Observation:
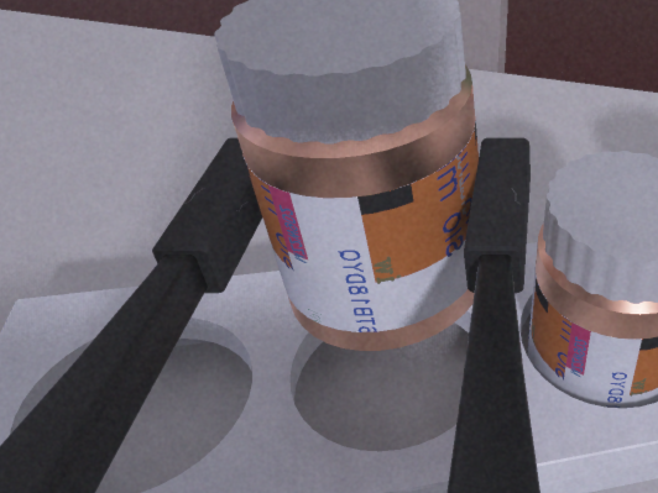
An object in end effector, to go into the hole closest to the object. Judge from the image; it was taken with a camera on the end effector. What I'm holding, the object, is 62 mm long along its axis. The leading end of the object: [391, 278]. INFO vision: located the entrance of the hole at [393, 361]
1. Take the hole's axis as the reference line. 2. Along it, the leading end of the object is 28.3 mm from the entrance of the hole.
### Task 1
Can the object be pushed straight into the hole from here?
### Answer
No. Tilt the object's upper end 5° to the right, pivoting on its lower end. Then guide it straight in.
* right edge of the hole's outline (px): [489, 347]
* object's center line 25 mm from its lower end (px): [374, 188]
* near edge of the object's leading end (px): [396, 346]
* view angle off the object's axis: 45°
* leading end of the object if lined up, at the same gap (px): [387, 276]
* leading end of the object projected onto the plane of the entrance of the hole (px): [397, 363]
